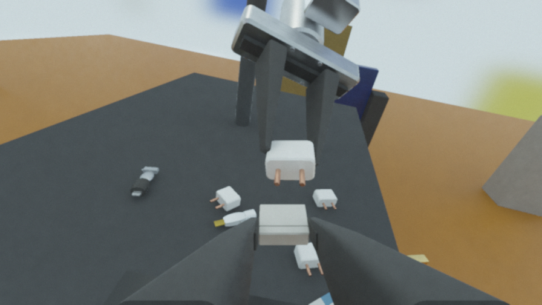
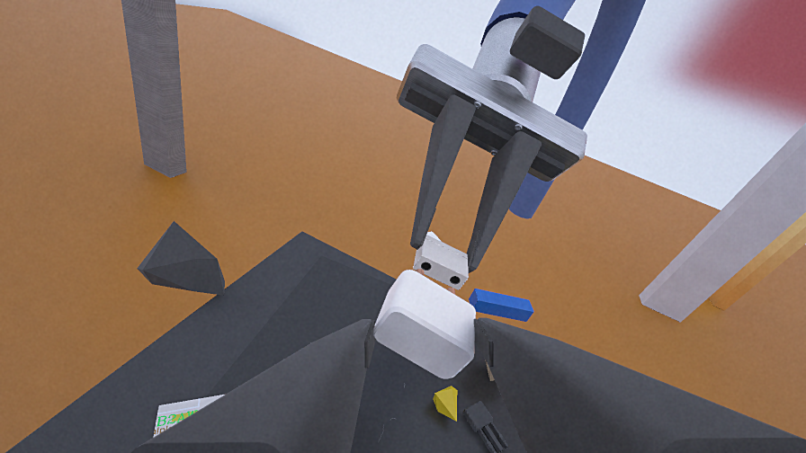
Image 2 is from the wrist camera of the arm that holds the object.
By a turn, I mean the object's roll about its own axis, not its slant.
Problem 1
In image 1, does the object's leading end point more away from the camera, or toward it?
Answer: toward
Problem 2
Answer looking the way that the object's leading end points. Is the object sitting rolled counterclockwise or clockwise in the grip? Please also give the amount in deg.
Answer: 30 degrees clockwise
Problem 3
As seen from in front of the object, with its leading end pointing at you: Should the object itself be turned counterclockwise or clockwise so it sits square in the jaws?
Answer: clockwise
